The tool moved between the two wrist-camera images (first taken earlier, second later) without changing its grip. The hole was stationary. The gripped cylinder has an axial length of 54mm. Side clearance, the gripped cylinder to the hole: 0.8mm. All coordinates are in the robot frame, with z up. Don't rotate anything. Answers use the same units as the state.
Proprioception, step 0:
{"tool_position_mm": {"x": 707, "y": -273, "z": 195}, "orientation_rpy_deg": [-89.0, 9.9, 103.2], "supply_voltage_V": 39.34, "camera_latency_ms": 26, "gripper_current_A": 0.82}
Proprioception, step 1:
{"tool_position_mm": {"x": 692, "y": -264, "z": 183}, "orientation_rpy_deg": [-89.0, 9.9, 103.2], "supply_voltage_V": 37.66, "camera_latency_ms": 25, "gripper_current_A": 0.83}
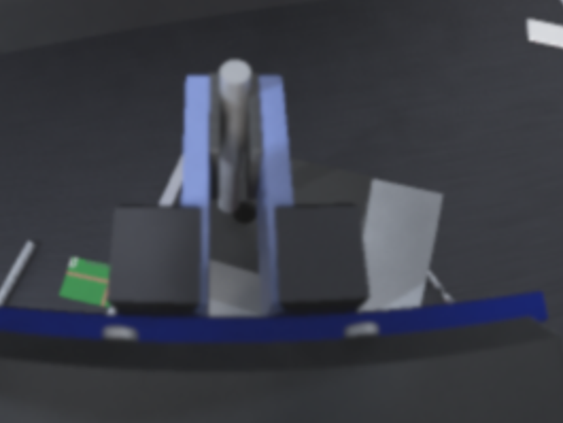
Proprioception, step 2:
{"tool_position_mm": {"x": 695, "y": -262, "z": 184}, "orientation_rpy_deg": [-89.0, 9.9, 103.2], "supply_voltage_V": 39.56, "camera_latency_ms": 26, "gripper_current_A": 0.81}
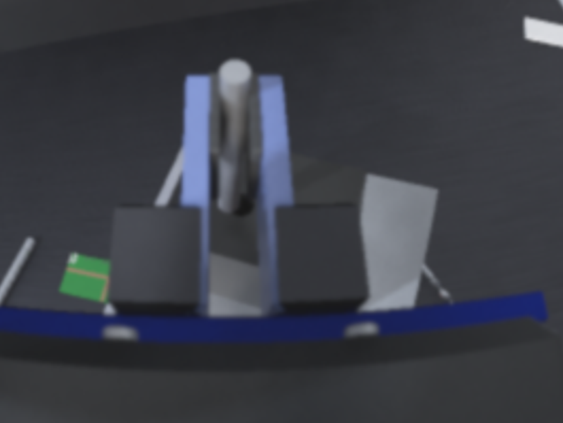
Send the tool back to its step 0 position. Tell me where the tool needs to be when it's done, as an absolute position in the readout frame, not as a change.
{"x": 707, "y": -273, "z": 195}
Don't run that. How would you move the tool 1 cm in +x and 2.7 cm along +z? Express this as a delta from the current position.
{"x": 10, "y": 0, "z": 27}
